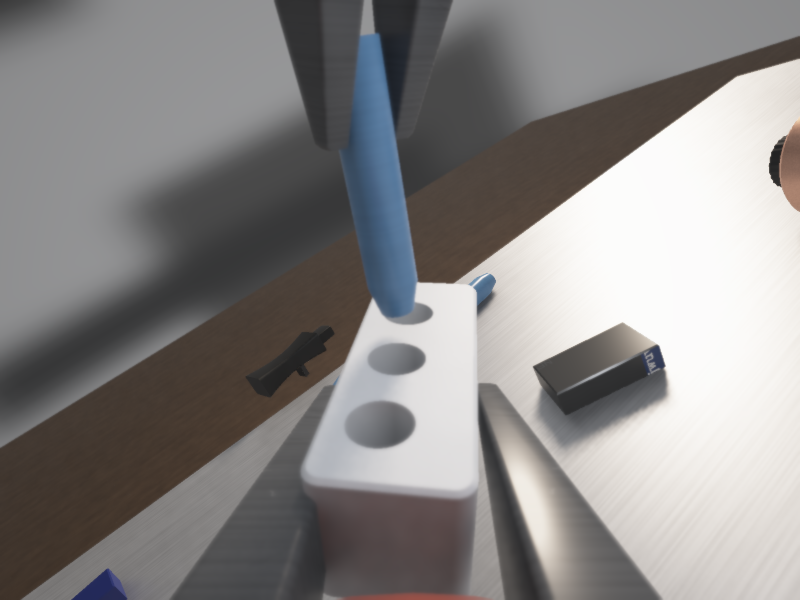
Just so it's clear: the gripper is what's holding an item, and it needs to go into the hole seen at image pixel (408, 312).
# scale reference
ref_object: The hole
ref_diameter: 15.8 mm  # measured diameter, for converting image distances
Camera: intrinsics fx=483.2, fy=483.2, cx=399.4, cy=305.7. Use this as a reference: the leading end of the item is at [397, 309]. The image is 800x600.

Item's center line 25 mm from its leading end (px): [382, 227]
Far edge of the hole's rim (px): [407, 301]
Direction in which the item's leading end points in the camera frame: [0.16, 0.88, 0.45]
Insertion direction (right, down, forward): [0.02, 0.89, 0.46]

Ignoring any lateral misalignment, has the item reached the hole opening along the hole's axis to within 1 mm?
No
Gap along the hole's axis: 6.2 mm
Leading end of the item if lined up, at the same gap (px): [408, 295]
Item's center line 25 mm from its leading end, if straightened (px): [395, 226]
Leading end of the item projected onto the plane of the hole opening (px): [397, 327]

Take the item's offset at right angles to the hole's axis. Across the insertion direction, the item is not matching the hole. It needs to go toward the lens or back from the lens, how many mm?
Back from the lens, 9.3 mm.

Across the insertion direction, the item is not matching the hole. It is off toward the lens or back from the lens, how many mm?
Toward the lens, 9.3 mm.

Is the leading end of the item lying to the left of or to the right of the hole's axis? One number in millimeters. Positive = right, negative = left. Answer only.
-3.3

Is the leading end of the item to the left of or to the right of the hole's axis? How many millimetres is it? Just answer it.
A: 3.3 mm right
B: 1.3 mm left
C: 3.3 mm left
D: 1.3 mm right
C

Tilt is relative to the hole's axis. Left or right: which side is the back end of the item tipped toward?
Left

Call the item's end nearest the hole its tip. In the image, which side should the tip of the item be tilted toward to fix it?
Left
